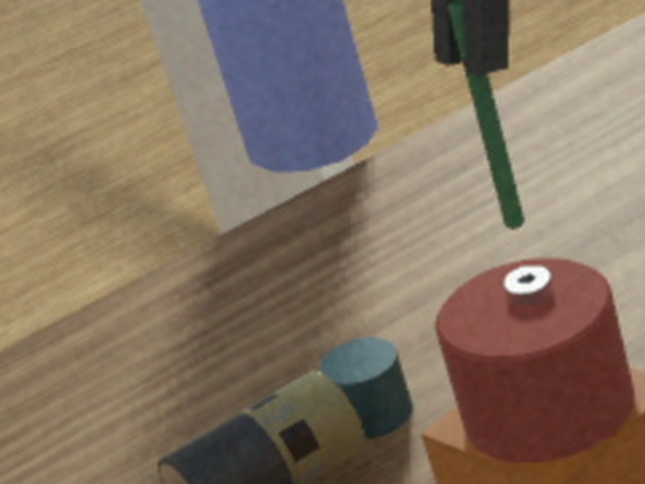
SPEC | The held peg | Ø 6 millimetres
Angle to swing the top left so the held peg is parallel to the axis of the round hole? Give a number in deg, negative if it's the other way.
0
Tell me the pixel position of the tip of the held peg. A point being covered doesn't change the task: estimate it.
[515, 225]
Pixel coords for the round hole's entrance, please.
[526, 279]
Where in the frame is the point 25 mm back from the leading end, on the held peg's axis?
[496, 151]
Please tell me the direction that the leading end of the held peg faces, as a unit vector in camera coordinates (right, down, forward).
[0.11, 0.80, 0.59]
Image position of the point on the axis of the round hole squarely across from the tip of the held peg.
[513, 227]
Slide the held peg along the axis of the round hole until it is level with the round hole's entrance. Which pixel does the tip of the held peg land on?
[528, 276]
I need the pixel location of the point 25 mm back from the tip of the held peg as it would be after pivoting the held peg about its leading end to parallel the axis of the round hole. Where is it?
[496, 151]
